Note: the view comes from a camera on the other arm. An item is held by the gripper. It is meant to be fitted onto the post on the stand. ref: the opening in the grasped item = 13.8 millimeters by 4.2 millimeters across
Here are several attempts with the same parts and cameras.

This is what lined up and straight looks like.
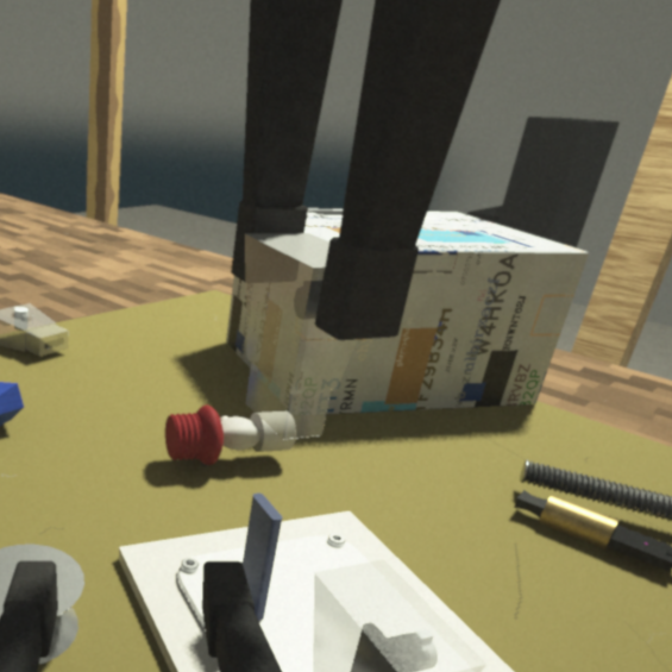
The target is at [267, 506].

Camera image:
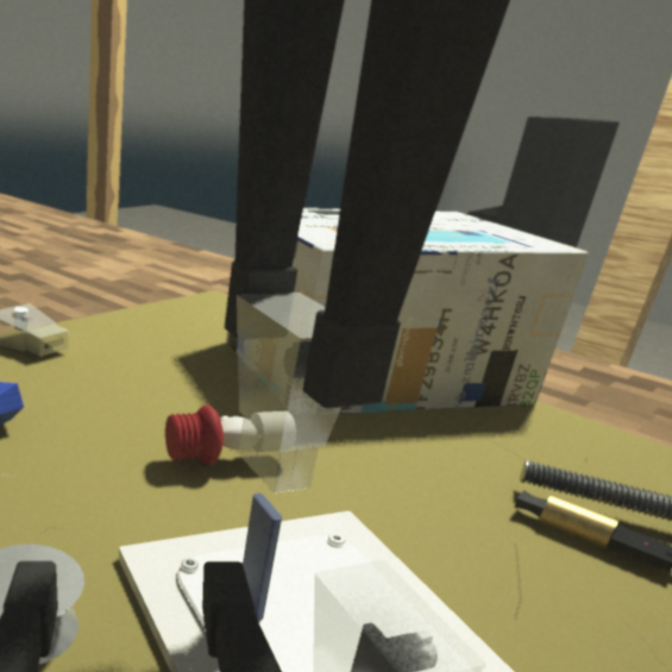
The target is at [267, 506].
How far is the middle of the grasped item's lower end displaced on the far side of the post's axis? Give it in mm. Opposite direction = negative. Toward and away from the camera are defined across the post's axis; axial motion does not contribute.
-0.1
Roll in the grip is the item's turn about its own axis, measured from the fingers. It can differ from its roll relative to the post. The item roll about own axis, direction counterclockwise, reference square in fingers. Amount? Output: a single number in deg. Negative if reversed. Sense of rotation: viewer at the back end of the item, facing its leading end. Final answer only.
0
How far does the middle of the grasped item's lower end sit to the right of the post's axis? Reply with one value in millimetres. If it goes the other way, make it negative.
-0.1
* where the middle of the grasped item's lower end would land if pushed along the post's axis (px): [266, 506]

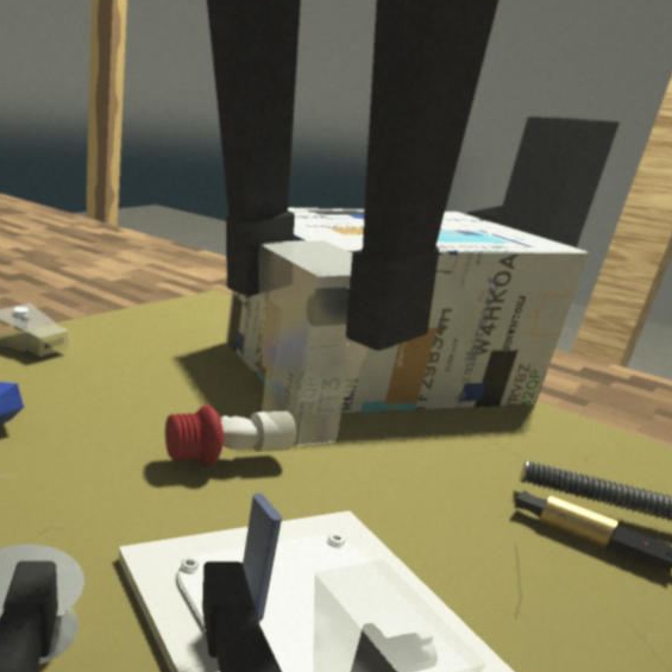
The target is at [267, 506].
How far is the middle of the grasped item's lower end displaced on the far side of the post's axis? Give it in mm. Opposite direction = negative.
1.3
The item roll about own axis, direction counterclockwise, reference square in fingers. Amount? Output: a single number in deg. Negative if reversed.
-15
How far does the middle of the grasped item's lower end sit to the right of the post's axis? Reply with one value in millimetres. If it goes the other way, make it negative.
4.0
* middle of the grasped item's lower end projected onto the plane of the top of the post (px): [282, 506]

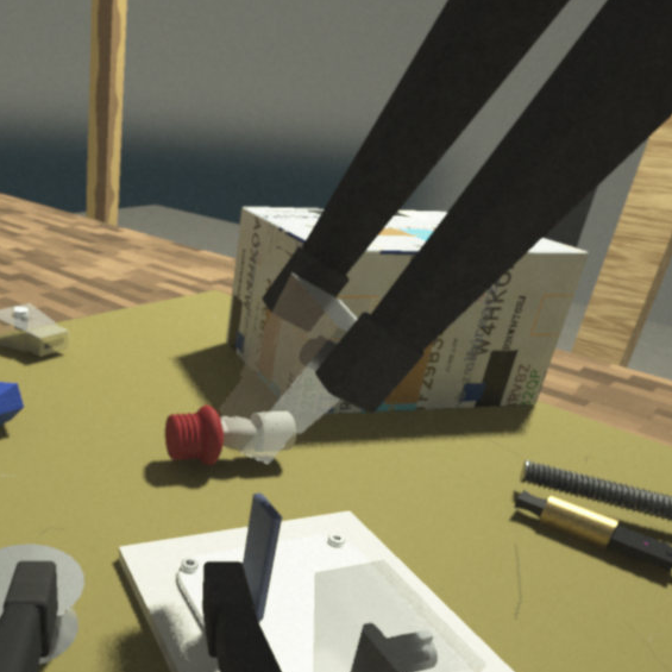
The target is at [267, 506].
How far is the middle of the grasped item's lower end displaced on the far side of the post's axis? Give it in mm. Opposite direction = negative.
14.0
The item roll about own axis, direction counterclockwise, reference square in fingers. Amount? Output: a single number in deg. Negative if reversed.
0
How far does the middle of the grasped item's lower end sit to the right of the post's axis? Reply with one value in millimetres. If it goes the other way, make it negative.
-9.4
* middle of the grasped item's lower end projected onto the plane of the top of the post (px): [237, 474]

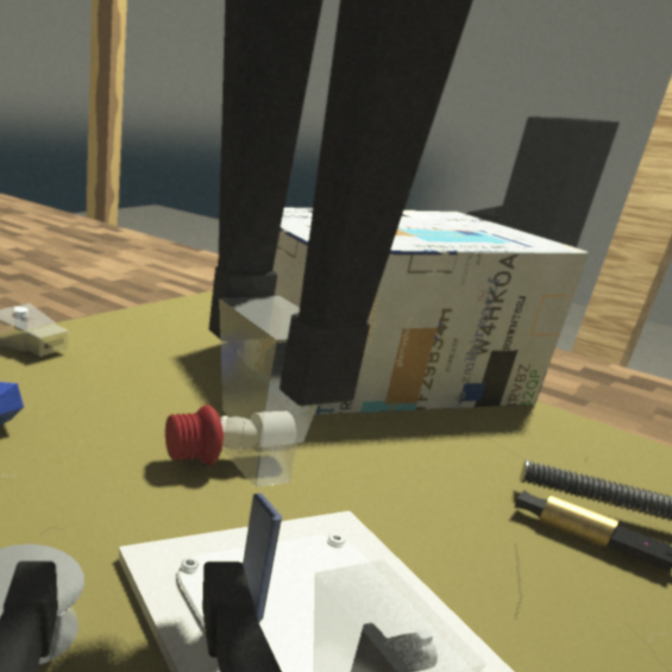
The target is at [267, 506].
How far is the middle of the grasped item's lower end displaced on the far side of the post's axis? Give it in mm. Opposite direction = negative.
6.8
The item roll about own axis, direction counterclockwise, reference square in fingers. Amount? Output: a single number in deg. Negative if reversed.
0
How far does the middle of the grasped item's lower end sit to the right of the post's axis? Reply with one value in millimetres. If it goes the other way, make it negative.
-5.0
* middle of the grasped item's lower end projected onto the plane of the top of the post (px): [251, 489]

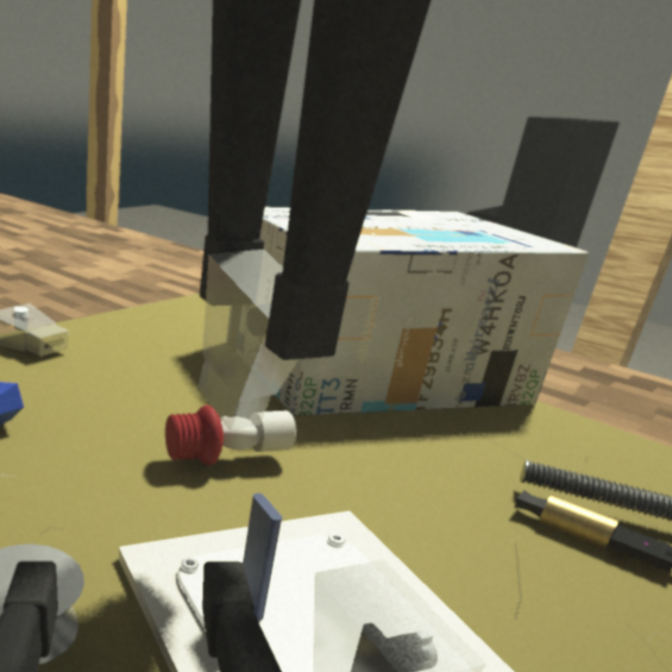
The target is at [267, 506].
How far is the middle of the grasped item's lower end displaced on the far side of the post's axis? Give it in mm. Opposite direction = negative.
28.6
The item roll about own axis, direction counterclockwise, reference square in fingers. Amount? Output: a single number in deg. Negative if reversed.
7
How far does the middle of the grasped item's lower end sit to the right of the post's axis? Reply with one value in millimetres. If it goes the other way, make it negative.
-15.0
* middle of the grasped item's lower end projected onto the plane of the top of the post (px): [222, 447]

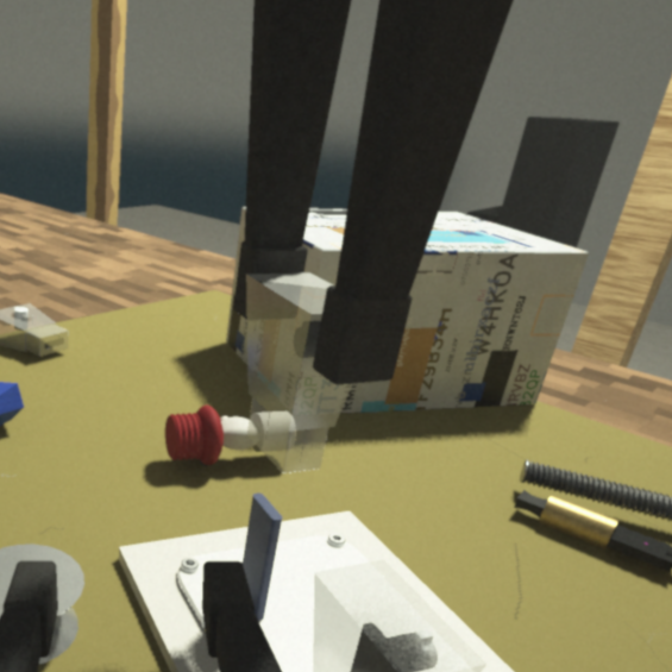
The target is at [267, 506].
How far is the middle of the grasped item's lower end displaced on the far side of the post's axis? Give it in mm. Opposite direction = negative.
1.7
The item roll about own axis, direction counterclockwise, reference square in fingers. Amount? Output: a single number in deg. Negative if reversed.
0
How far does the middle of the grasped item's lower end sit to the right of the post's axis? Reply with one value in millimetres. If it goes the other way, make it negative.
1.4
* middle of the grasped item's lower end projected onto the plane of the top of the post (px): [273, 503]

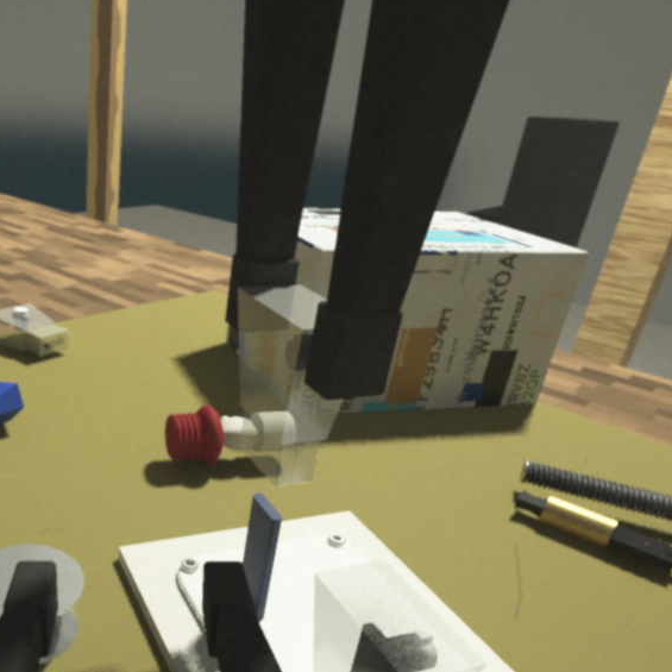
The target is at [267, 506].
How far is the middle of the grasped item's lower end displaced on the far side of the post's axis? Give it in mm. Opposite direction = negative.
0.0
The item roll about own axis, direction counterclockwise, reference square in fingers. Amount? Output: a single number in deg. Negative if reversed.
0
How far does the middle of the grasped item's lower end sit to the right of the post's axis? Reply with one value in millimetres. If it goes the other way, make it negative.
-0.1
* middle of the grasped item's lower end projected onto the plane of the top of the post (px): [267, 506]
